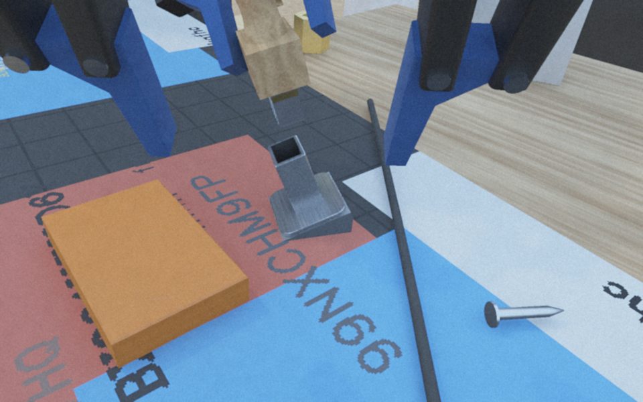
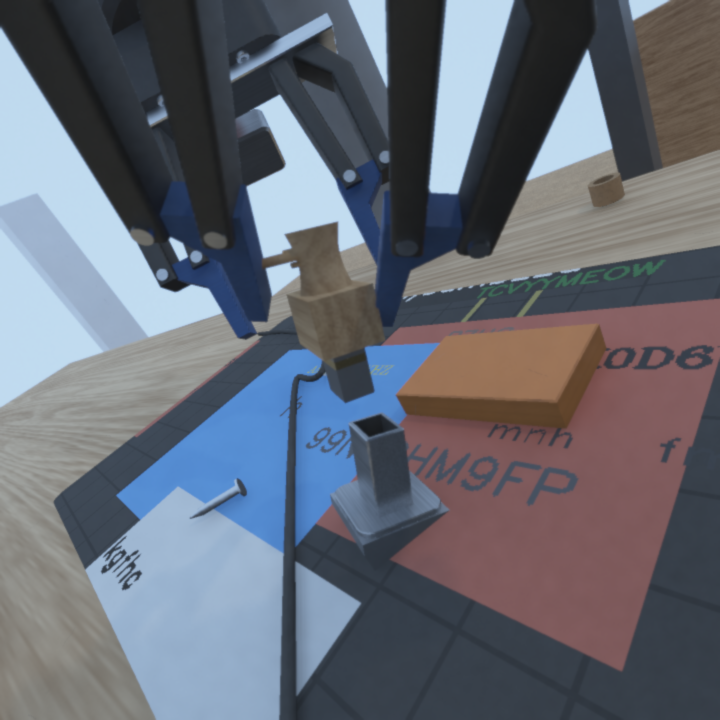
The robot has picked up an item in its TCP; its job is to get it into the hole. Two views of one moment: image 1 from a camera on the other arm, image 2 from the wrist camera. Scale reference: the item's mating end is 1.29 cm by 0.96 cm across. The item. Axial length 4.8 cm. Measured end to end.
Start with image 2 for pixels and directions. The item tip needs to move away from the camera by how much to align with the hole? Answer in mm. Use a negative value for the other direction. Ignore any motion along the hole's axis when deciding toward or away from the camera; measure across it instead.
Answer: +2.5
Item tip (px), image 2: (352, 392)
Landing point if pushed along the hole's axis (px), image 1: (299, 143)
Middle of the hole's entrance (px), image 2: (375, 425)
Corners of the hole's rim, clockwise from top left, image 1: (270, 146), (293, 136), (301, 153), (277, 163)

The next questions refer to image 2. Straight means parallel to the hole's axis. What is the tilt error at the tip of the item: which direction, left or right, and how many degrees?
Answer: Right, 5°

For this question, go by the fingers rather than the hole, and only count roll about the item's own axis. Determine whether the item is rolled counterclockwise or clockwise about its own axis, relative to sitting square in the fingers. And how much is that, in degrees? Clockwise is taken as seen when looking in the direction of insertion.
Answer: 22° counterclockwise
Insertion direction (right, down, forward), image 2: [0.14, 0.95, 0.28]
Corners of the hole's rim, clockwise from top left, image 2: (352, 422), (380, 413), (399, 428), (368, 437)
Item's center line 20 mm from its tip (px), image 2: (336, 328)
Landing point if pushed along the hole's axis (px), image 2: (358, 431)
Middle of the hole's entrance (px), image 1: (285, 149)

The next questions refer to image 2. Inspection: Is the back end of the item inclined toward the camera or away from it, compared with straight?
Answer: The back end is inclined 2° toward the camera.

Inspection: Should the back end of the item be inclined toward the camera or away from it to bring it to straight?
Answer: The back end should be inclined 2° away from the camera.
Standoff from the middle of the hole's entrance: 12.9 mm
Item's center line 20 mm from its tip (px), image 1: (274, 66)
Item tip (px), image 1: (288, 116)
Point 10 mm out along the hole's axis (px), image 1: (277, 129)
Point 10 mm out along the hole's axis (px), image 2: (370, 395)
